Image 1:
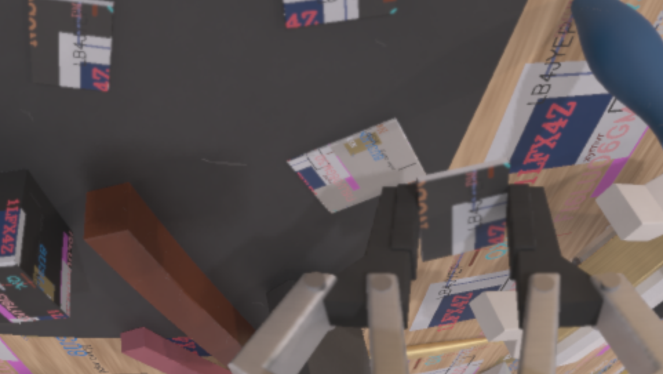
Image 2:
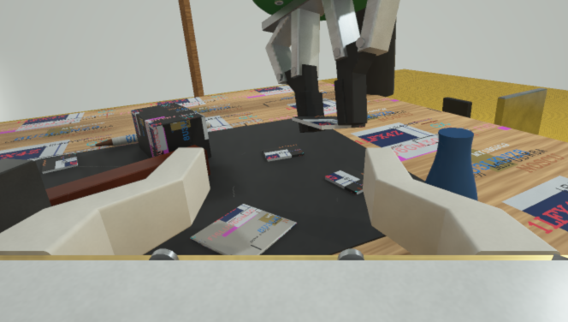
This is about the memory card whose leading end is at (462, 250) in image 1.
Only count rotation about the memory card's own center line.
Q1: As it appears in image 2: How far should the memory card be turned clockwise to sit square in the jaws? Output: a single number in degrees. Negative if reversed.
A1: -18
